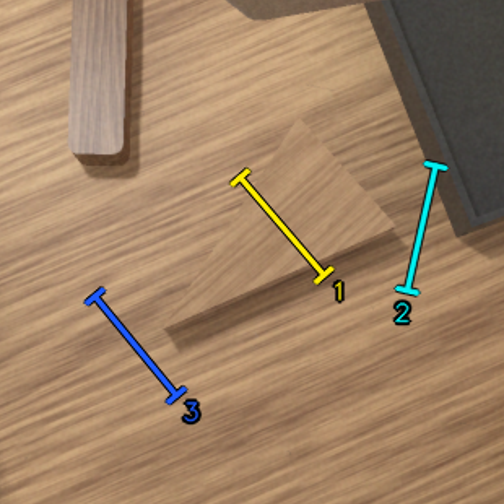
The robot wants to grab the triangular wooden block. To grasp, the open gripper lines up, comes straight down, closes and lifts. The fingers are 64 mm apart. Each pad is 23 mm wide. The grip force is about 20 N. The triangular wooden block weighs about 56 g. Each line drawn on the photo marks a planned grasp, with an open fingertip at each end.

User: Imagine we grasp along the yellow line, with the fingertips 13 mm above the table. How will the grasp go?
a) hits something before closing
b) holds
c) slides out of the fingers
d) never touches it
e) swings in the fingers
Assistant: b
